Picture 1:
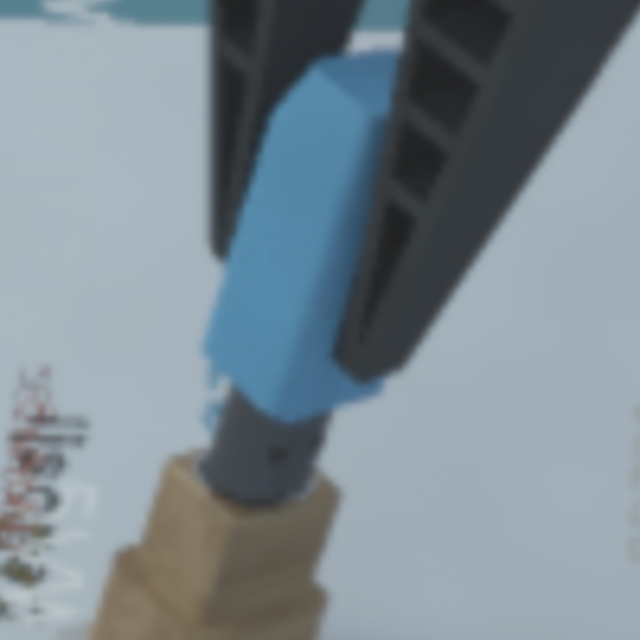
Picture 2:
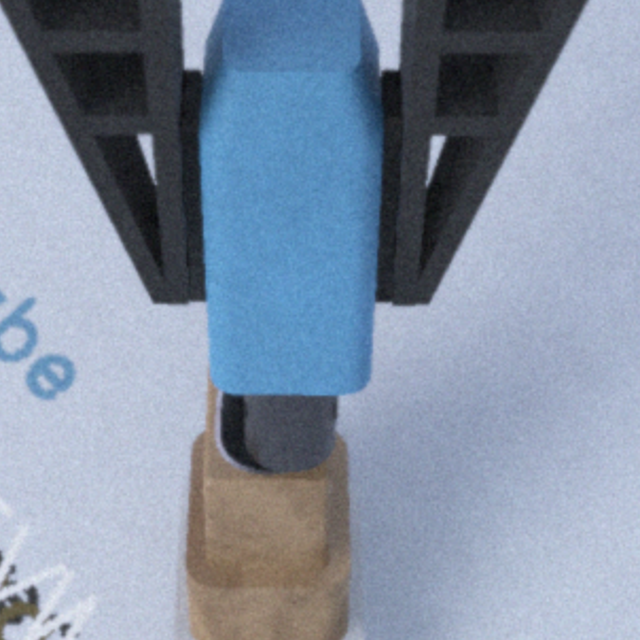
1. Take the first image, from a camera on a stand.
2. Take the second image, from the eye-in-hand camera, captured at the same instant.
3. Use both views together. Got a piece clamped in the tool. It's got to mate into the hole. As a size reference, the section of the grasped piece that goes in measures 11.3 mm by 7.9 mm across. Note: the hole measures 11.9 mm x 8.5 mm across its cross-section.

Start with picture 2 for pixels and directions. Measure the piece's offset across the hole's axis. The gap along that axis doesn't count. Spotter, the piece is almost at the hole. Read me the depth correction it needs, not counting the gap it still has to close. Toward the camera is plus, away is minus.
-2 mm
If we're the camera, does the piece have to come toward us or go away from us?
away from us
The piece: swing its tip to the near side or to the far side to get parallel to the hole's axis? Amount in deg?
0.0°
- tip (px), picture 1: [257, 473]
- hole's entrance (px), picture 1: [255, 473]
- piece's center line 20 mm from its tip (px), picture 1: [313, 301]
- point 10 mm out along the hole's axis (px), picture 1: [283, 389]
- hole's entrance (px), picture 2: [268, 417]
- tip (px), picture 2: [290, 422]
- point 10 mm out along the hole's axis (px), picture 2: [267, 343]
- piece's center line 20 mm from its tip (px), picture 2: [290, 263]
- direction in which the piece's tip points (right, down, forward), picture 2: [0.01, 0.73, 0.68]
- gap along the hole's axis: 2 mm
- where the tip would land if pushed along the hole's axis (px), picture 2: [290, 437]
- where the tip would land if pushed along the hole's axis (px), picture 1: [251, 490]
